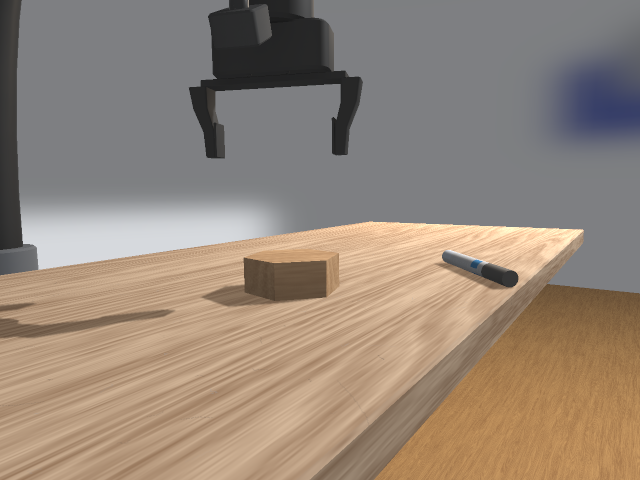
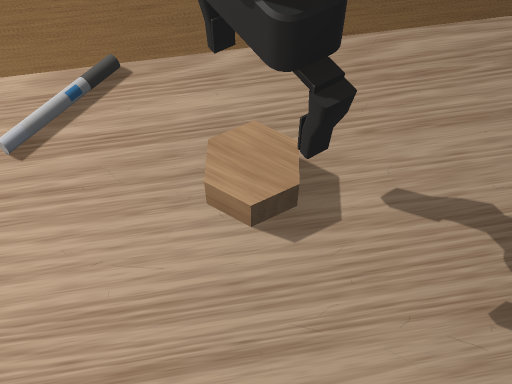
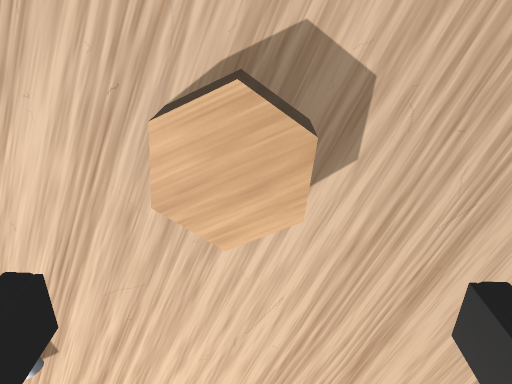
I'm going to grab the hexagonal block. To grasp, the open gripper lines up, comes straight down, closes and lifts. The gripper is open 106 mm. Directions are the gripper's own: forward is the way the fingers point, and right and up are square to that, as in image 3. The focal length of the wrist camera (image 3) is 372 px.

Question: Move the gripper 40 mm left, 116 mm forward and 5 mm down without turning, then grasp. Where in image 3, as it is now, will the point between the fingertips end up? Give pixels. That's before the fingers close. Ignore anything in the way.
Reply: [184, 160]

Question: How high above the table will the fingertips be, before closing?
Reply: 7 mm

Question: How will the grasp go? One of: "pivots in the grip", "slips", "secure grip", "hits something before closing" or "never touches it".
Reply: hits something before closing

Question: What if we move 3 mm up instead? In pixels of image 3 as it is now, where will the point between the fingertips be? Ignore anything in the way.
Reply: [255, 295]
